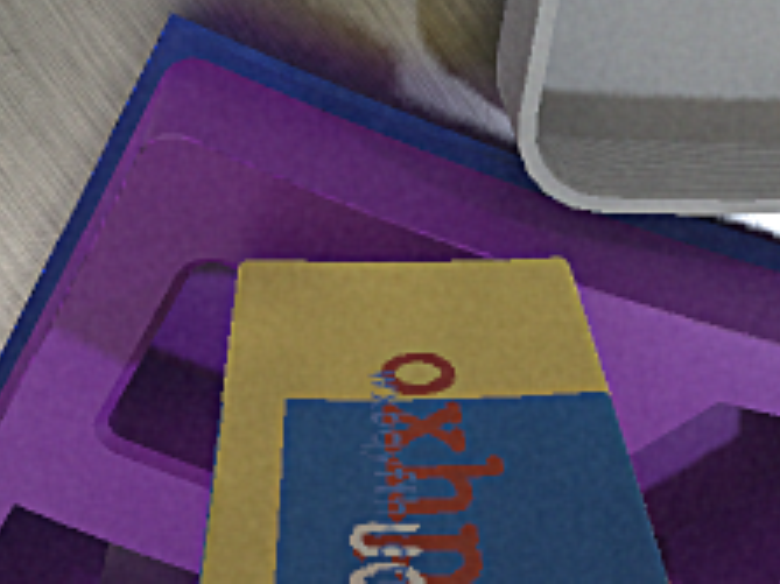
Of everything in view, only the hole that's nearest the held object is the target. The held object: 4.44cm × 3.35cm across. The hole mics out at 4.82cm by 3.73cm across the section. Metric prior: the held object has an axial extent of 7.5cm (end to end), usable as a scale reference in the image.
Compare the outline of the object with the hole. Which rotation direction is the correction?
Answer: Clockwise
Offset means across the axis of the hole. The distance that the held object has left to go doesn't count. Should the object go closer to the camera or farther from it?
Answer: Farther
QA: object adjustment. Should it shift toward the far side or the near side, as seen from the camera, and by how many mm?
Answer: Far side, 13.2 mm
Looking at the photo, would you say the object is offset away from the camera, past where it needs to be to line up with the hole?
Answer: No
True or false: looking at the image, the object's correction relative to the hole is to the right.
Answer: False
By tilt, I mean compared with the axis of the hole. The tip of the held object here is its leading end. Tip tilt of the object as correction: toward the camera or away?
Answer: As correction, the tip should be tilted 3° away from the camera.
